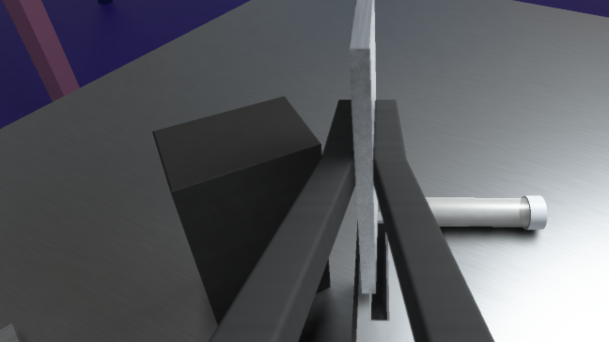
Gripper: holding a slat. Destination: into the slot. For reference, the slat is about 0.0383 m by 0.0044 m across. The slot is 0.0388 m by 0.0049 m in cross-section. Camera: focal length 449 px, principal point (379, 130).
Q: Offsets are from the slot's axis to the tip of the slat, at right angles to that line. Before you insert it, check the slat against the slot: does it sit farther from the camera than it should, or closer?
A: Farther
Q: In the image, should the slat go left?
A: No
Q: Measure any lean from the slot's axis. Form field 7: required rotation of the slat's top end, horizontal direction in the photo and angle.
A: Right, 2°
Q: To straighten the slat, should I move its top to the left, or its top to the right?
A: Top to the right
